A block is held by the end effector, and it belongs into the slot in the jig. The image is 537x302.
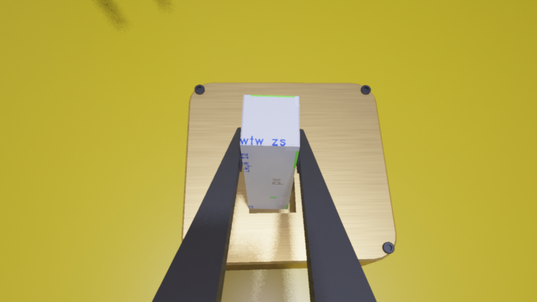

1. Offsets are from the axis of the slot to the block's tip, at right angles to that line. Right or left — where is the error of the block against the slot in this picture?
Left
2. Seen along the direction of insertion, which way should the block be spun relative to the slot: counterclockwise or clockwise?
It should be spun counterclockwise.
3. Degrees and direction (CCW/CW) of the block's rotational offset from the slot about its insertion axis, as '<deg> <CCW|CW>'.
3 CW
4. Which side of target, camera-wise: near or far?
Near.
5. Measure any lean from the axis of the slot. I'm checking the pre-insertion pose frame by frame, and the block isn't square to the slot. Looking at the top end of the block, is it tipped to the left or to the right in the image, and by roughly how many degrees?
To the left, about 3°
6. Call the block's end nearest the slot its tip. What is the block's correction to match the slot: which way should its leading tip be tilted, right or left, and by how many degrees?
Left, 3 degrees
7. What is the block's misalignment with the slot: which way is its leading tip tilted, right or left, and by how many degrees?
Right, 3 degrees
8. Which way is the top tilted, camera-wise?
Away from the camera.
